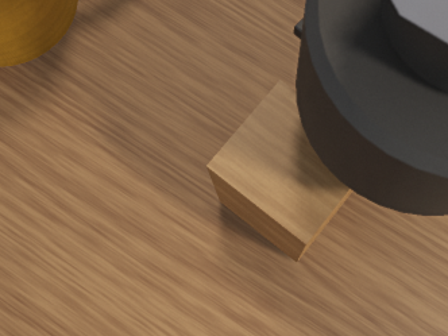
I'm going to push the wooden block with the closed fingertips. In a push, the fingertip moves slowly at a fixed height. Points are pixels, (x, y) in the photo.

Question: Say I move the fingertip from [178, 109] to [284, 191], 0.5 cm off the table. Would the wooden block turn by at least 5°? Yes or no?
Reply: No

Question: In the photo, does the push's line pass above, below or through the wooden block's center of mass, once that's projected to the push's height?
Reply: Through it

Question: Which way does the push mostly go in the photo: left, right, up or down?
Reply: right
